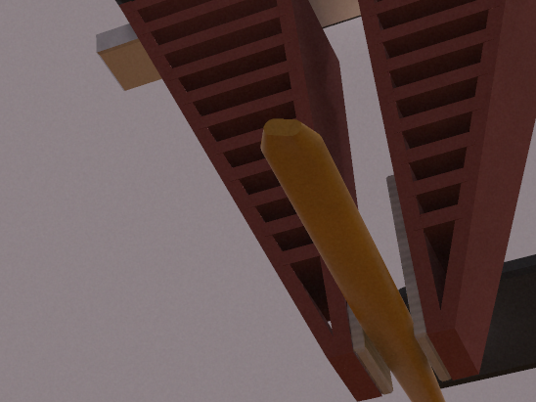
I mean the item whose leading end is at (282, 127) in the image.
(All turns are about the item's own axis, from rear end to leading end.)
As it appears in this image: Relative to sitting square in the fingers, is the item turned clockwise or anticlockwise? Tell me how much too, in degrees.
21 degrees clockwise
